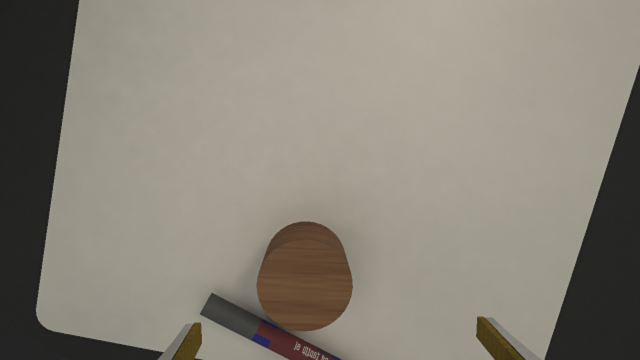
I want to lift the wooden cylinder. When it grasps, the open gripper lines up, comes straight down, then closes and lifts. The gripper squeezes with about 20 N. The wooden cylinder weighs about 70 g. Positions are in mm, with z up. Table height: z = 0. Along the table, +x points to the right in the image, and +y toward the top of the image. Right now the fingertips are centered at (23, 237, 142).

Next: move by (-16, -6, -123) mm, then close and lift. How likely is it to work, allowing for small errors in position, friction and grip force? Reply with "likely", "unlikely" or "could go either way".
could go either way
